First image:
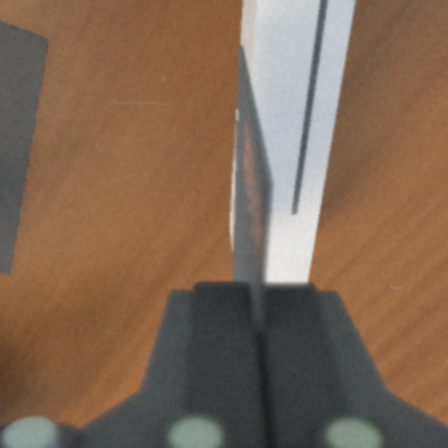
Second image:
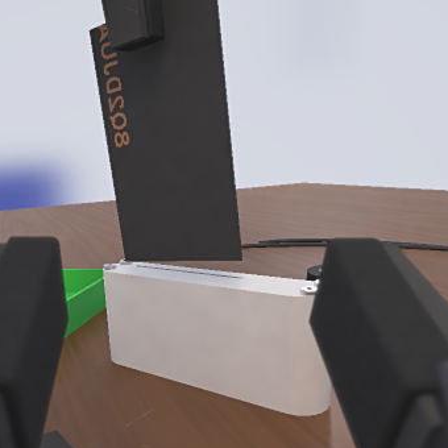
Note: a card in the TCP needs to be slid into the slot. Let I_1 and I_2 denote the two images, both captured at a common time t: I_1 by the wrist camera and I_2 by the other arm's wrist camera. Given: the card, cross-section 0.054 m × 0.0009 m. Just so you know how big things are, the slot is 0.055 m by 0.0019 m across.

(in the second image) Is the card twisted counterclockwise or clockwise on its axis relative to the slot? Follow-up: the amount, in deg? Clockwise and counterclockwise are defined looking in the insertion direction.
2° counterclockwise

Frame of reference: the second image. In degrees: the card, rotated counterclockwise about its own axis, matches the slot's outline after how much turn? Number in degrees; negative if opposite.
-2

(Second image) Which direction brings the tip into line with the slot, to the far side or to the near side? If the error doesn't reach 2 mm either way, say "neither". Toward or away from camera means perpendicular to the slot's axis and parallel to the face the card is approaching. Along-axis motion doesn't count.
Far side

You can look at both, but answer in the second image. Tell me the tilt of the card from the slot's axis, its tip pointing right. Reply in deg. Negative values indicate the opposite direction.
5

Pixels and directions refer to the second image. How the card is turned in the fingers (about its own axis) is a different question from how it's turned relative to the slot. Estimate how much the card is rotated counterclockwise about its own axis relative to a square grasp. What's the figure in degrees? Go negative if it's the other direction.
0

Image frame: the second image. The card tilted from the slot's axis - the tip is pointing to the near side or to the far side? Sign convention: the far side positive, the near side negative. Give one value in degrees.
-2
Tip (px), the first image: (237, 168)
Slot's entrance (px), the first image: (308, 112)
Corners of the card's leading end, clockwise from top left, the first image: (238, 51), (242, 51), (235, 262), (232, 262)
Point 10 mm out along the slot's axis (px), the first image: (314, 127)
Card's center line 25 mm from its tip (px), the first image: (240, 207)
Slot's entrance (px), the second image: (185, 271)
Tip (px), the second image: (178, 261)
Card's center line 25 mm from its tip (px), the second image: (170, 193)
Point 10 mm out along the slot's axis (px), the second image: (184, 247)
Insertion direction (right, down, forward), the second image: [0.07, 0.95, 0.30]
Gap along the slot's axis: 8.7 mm
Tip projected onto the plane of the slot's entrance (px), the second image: (179, 283)
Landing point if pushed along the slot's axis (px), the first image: (235, 154)

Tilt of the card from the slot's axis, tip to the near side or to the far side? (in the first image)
Far side

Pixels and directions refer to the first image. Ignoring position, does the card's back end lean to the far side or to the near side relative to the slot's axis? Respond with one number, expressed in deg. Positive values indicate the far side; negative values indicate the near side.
-5
